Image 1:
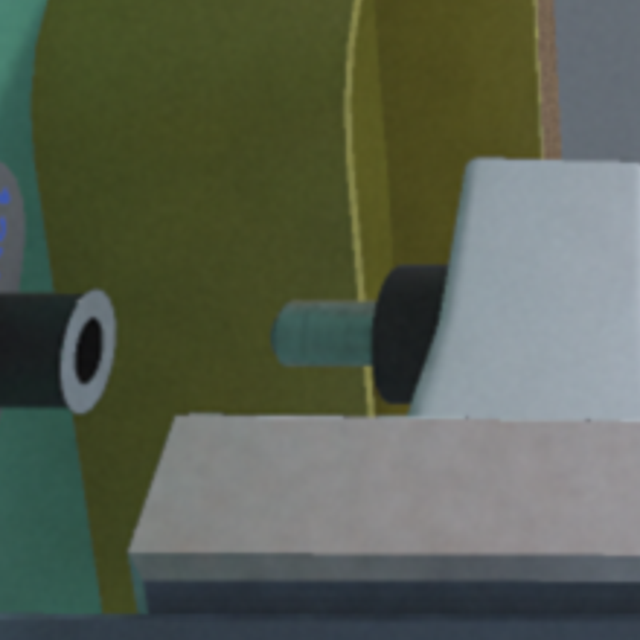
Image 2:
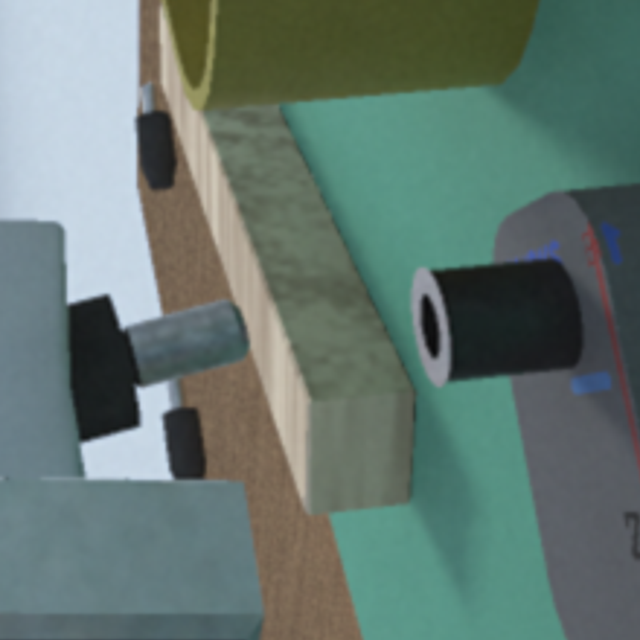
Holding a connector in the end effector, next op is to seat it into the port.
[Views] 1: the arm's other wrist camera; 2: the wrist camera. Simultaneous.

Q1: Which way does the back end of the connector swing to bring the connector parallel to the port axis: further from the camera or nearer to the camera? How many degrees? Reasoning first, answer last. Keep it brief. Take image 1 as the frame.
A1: If it were straight, the connector would be seen about 73° from end-on
It's seen about 64° from end-on
Its back end leans 73 - 64 = 9° nearer to the camera, so its tip points further from the camera
Answer: Further, 9°
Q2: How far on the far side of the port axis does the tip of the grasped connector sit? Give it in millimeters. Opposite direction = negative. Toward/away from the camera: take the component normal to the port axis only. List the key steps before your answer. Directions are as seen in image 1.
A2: Image 1: tip at (280, 333), port at (88, 350)
Image 2: tip at (243, 327), port at (430, 326)
Let g be the gap along the axis, d the offset away from image 1's camera, and s the offset downward in image 1
s ≈ -1.6 mm
In image 1 it looks 15.7 mm out along the axis: 0.92 g + 0.4 d = 15.7
In image 2 it looks -1.6 mm across the axis (down is positive): -1.0 d - 0.02 s = -1.6
Solving: g = 16.4 mm, d = 1.6 mm
Answer: +1.6
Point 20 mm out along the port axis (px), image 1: (313, 353)
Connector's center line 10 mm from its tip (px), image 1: (386, 334)
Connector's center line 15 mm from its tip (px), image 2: (79, 371)
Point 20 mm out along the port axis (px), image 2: (208, 349)
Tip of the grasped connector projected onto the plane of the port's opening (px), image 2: (422, 309)
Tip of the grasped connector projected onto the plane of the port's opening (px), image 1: (99, 331)
